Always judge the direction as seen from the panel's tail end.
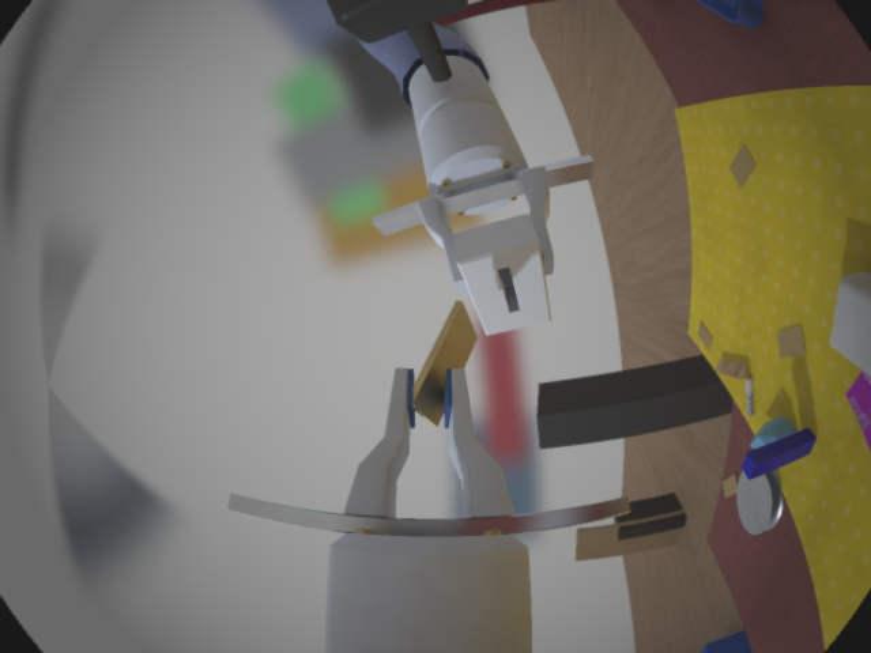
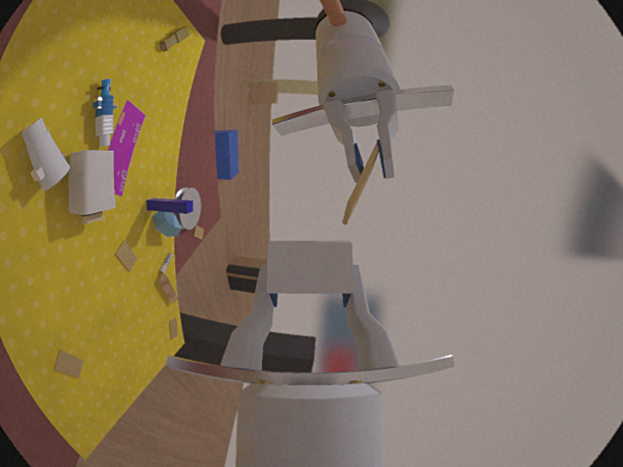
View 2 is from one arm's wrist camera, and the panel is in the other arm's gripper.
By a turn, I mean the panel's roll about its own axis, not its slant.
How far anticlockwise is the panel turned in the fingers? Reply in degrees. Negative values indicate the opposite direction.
21
